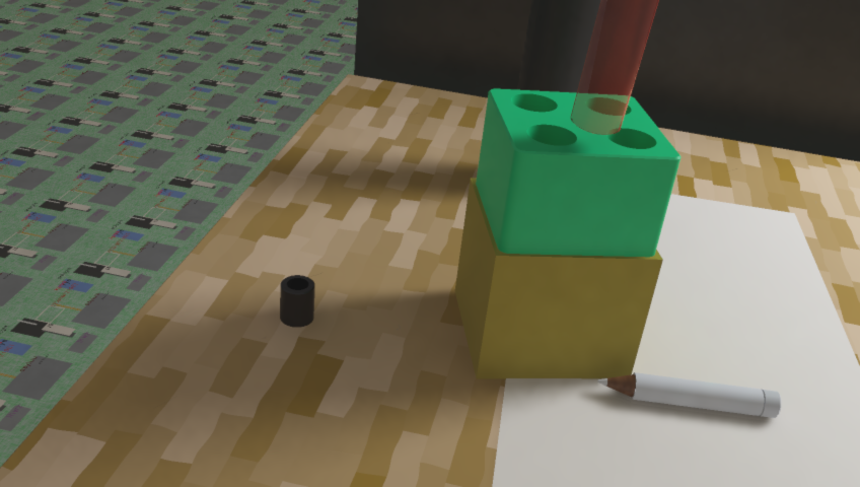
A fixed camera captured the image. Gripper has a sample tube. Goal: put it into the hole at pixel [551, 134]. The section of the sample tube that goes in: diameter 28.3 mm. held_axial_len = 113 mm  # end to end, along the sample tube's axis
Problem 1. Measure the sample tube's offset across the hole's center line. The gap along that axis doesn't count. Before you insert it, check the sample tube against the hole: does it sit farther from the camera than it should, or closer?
Closer
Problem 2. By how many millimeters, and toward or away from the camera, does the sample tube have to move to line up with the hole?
2.8 mm away from the camera.
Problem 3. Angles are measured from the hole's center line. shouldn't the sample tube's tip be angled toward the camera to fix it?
yes
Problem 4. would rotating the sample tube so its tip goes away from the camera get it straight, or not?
no
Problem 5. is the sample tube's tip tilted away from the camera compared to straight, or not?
yes
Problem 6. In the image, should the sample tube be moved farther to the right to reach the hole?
No
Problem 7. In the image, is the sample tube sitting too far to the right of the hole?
Yes
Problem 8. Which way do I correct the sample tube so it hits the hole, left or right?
left
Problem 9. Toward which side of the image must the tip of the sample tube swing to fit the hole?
Right
